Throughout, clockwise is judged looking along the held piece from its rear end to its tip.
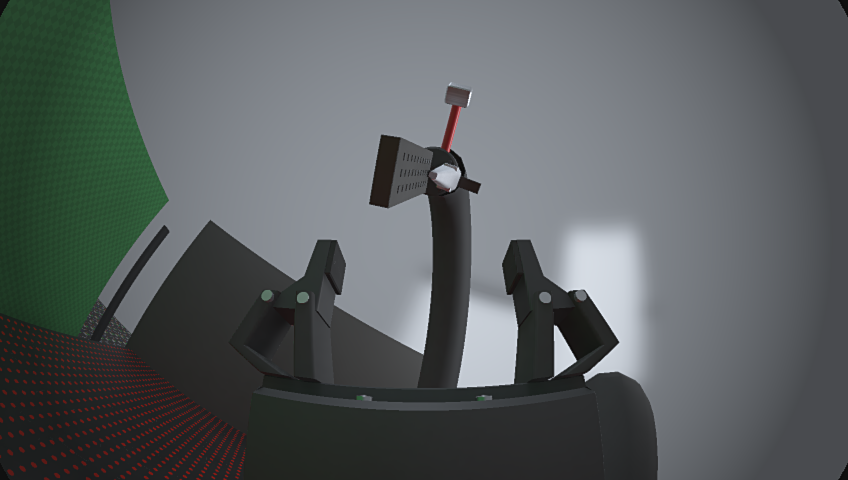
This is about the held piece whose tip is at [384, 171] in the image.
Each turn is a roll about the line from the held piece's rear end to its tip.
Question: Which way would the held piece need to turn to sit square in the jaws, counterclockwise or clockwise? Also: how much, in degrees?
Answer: 9° counterclockwise
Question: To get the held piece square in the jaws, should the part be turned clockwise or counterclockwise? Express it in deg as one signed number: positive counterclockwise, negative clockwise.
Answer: 9
